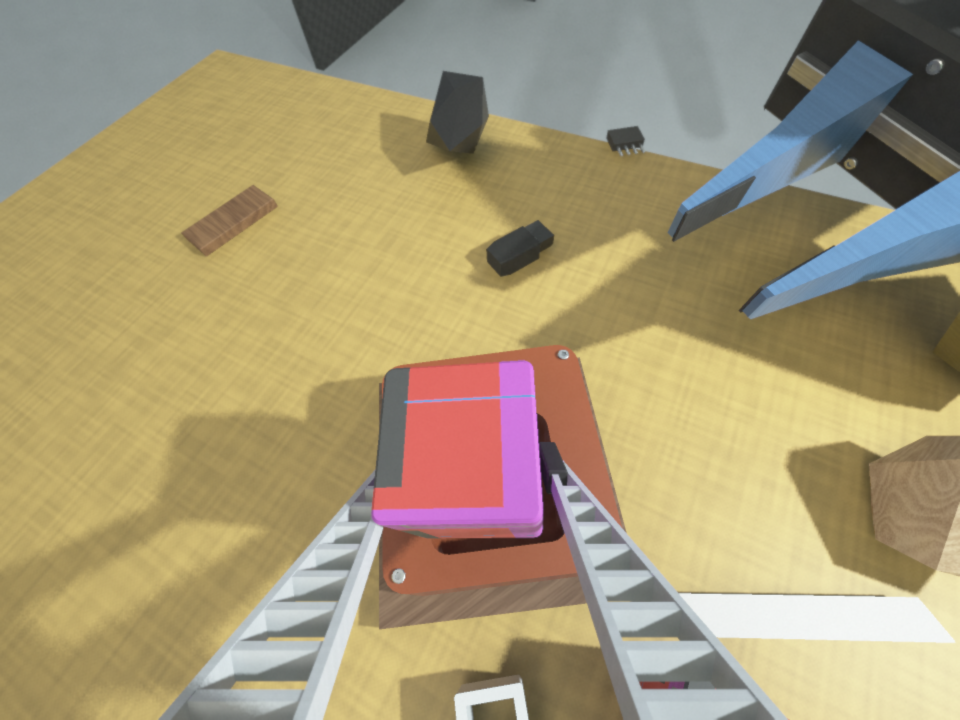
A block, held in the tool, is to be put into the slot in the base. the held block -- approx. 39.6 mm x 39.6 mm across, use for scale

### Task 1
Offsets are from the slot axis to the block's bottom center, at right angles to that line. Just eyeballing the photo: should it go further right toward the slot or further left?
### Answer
It should go further right.

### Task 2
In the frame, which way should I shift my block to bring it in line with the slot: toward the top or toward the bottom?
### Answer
top

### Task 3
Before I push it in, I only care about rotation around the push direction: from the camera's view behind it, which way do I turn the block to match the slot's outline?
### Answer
Counterclockwise

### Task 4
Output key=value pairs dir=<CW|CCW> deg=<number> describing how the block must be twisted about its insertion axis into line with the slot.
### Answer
dir=CCW deg=7

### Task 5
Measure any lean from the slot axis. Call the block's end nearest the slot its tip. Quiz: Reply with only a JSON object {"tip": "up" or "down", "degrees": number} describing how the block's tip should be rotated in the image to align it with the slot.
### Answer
{"tip": "down", "degrees": 3}

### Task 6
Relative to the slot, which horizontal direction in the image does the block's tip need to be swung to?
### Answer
Left

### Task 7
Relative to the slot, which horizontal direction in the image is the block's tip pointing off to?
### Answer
Right

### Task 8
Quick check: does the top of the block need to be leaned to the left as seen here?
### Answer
No.
